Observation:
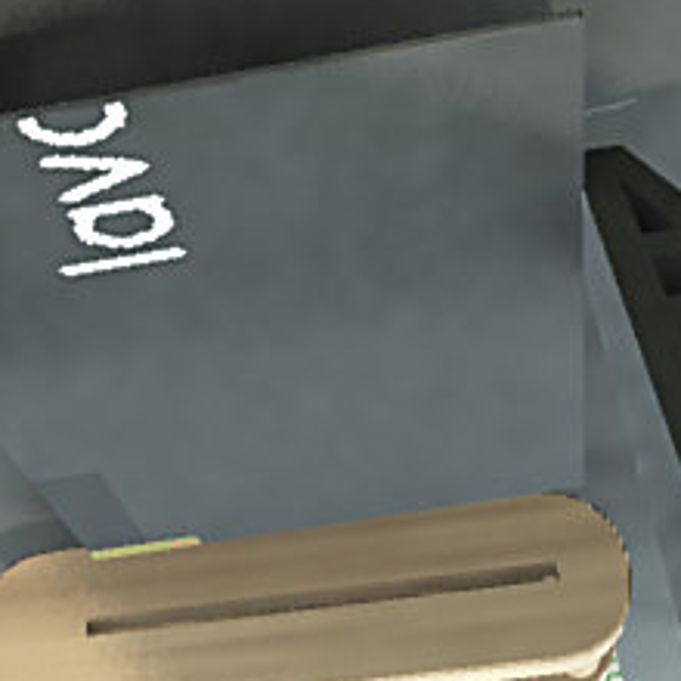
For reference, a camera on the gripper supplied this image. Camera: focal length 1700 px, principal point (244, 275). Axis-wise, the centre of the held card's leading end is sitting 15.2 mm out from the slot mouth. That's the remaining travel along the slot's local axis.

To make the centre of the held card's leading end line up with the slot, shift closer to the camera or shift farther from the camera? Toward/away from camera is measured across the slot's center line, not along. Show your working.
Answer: Tip at (334, 520), slot at (321, 599)
Gap along the axis ≈ 15.2 mm
Pushed straight in, it lands at (341, 565)
Its miss has a component of 29.7 px farther from the camera
Scale that way ≈ 8.28 px/mm
Offset = 29.7 / 8.28 = 3.6 mm
Final answer: closer

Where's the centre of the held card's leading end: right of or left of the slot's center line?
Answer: right

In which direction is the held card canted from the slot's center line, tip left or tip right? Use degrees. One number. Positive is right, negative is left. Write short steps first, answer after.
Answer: Tip at (334, 520)
50 mm back along its center line: (258, 324)
If it were straight, that would be at (303, 313)
The difference has a component of 45.8 px left
At about 11.96 px/mm, that's 45.8 / 11.96 = 3.8 mm
Its back end leans asin(3.8 / 50) = 4° that way, so its tip points right
Final answer: 4

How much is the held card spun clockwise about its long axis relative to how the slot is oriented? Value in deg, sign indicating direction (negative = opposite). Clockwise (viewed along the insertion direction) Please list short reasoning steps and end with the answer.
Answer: Across its tip, its midline runs from (107, 554) to (569, 485)
Matched to the slot, that would run from (107, 554) to (569, 485)
So it's rolled about 0°
Final answer: 0
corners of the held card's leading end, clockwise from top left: (107, 550), (568, 481), (570, 489), (107, 558)
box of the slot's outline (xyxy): [87, 561, 559, 636]
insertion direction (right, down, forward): [0.10, 0.47, 0.88]
